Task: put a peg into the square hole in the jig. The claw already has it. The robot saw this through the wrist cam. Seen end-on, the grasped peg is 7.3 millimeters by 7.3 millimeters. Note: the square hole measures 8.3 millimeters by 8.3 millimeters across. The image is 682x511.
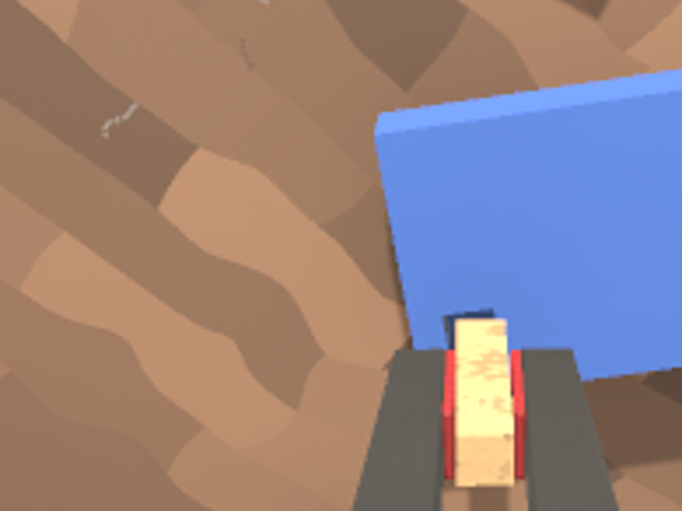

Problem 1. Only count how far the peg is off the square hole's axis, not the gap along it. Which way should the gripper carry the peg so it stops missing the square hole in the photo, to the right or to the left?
It should carry it to the left.

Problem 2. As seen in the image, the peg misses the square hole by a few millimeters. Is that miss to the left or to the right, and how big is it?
To the right, 1.5 mm

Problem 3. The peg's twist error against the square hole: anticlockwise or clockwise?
The twist error is clockwise.

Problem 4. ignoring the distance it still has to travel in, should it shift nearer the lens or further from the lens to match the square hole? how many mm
further from the lens, 1.8 mm
